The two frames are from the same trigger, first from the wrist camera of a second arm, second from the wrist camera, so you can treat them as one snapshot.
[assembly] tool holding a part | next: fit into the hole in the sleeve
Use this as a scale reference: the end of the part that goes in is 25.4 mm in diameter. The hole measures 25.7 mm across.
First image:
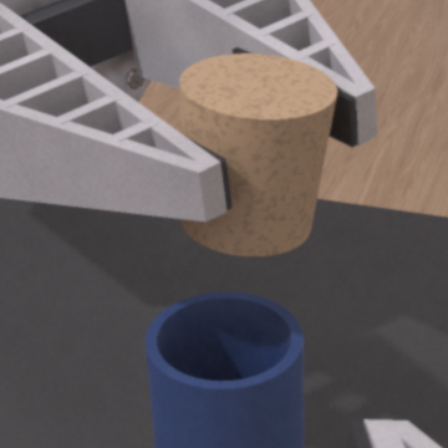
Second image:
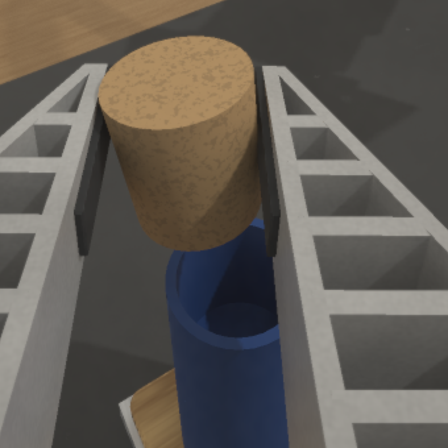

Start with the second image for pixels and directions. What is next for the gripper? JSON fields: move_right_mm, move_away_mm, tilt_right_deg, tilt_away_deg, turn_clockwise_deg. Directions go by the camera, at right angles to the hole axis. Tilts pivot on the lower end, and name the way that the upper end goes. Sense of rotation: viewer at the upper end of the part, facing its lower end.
{"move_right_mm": 6.7, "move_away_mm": 0.4, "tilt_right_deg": 6, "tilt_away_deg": -3, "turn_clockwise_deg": 0}

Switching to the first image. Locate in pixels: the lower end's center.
[245, 221]

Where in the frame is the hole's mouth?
[223, 337]

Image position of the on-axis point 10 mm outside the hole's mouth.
[221, 295]

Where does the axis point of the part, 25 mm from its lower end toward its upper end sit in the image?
[256, 97]

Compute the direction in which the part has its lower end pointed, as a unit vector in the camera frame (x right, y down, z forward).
[-0.01, 0.86, 0.50]

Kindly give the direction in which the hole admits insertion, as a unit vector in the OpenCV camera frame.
[0.10, 0.86, 0.51]

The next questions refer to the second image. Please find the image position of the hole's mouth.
[237, 275]

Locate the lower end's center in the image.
[199, 198]

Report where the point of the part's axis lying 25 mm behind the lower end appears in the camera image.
[178, 89]

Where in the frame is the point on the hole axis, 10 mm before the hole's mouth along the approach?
[236, 242]

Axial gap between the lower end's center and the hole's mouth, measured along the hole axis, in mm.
23.3 mm

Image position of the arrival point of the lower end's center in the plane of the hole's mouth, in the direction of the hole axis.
[205, 279]

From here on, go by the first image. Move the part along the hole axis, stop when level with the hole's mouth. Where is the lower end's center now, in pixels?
[249, 322]
